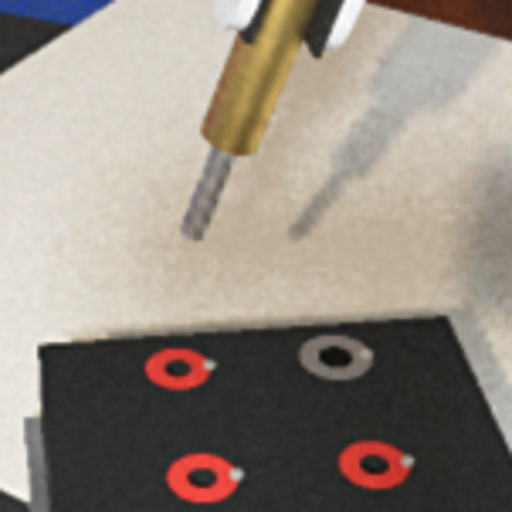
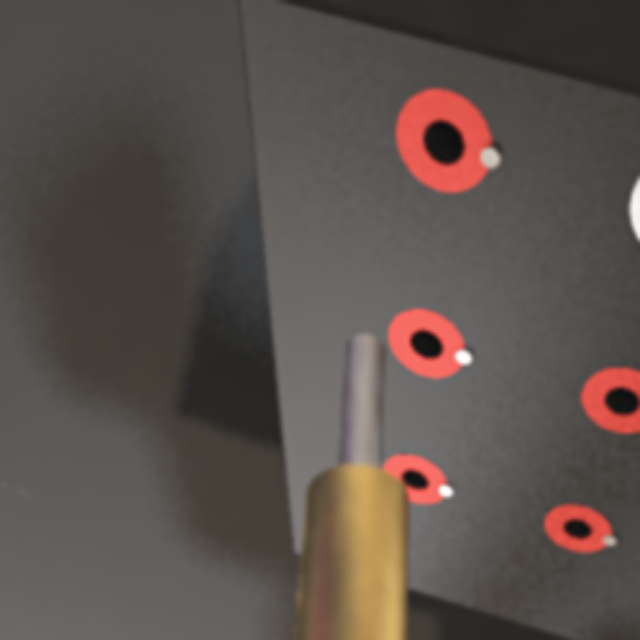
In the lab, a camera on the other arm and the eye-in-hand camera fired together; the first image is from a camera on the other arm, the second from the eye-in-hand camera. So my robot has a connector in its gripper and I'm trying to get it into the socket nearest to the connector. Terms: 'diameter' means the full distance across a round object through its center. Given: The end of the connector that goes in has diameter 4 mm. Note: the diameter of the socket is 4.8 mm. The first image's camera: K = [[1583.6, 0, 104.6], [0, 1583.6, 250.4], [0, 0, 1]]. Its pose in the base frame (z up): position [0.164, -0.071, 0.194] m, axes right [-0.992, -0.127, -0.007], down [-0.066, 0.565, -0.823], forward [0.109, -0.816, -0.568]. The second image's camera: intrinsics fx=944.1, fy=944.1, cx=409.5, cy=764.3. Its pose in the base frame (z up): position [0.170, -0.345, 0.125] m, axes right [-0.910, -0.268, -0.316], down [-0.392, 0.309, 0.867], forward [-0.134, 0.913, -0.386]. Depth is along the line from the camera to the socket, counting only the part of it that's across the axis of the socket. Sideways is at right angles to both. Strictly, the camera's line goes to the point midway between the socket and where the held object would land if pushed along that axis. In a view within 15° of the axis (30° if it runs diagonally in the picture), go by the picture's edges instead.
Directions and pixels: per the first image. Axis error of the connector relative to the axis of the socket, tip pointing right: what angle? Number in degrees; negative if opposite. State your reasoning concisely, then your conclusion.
Tip at (190, 236)
30 mm back along its center line: (256, 69)
If it were straight, that would be at (195, 63)
The difference has a component of 61.7 px right
At about 6.94 px/mm, that's 61.7 / 6.94 = 8.9 mm
Its rear end leans asin(8.9 / 30) = 17° that way, so its tip points left
Answer: -17

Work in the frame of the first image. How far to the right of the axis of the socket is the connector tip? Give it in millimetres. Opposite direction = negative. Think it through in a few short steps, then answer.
Tip at (190, 236), socket at (177, 368)
Gap along the axis ≈ 27.9 mm
Pushed straight in, it lands at (186, 376)
Its miss has a component of 8.9 px right
Scale that way ≈ 6.06 px/mm
Offset = 8.9 / 6.06 = 1.5 mm
Answer: 1.5

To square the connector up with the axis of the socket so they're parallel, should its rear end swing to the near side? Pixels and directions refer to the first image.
Yes

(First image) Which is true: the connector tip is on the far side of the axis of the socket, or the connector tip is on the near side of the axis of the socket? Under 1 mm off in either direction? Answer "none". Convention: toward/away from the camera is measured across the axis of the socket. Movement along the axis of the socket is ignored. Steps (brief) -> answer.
The first image: tip at (190, 236), socket at (177, 368)
The second image: tip at (365, 346), socket at (444, 142)
Let g be the gap along the axis, d the offset away from the first image's camera, and s the offset to the right in the first image
s ≈ 1.5 mm
In the first image it looks 20.5 mm out along the axis: 0.78 g + 0.63 d = 20.5
In the second image it looks 17.7 mm out along the axis: 0.59 g - 0.79 d - 0.16 s = 17.7
Solving: g = 27.8 mm, d = -1.9 mm
Answer: Near side
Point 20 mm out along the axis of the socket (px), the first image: (180, 270)
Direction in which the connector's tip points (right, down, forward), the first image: [-0.29, 0.80, 0.53]
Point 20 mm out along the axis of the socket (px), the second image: (381, 268)
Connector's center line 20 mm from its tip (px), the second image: (357, 517)
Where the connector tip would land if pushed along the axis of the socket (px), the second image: (452, 165)

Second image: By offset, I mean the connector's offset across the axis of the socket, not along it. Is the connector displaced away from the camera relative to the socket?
Yes

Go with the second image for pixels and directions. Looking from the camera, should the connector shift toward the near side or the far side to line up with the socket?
Near side
